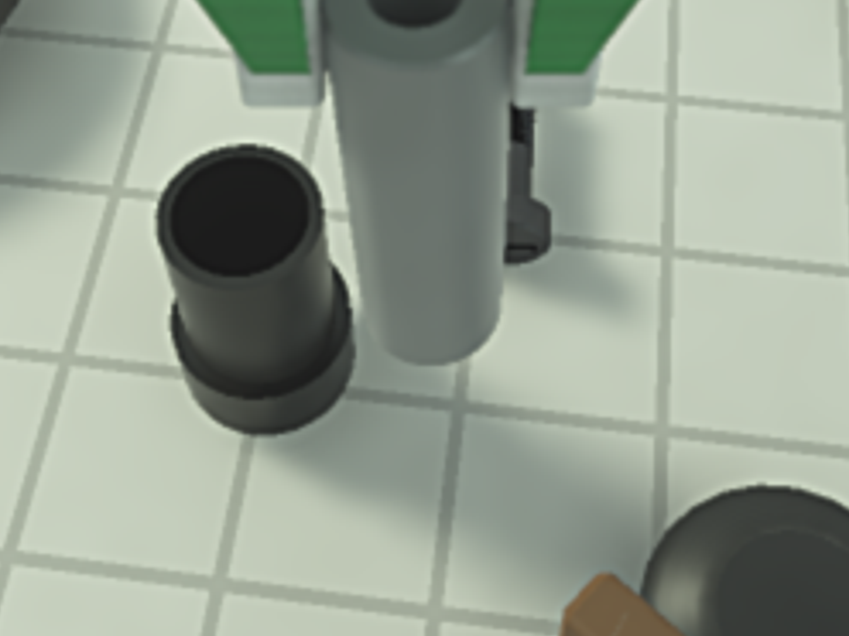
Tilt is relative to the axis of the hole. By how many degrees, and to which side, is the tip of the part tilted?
2° to the right

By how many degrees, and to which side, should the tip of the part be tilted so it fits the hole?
2° to the left

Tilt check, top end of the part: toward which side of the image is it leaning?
Left

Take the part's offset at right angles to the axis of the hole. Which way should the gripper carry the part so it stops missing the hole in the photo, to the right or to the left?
It should carry it to the left.

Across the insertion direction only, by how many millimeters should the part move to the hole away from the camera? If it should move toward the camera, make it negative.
+19 mm
